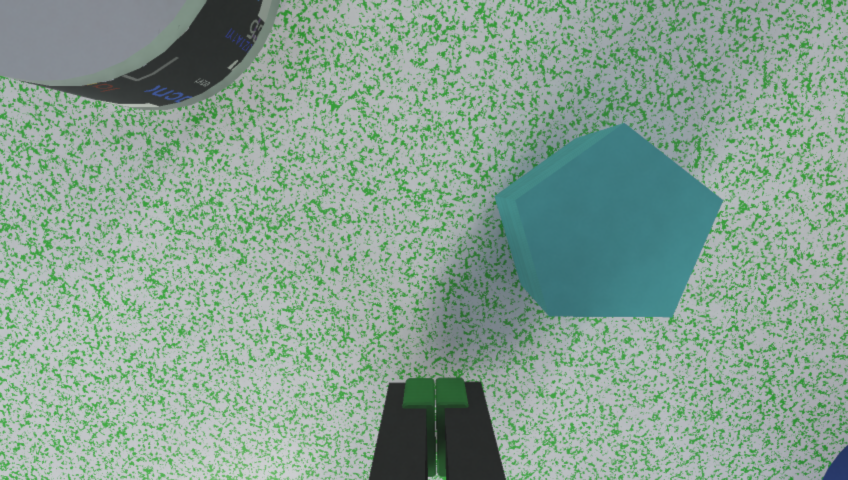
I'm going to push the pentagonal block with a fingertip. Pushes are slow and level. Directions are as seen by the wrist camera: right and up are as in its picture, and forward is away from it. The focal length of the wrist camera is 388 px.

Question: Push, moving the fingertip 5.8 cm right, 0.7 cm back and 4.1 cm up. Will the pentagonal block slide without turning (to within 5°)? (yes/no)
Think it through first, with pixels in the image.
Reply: The push goes from (435, 410) to (635, 280).
In the image, it goes mostly right.
The center of mass is at (590, 226).
The push's line passes below the center of mass.
Pushing right, below the center of mass, turns it counterclockwise.
Answer: no
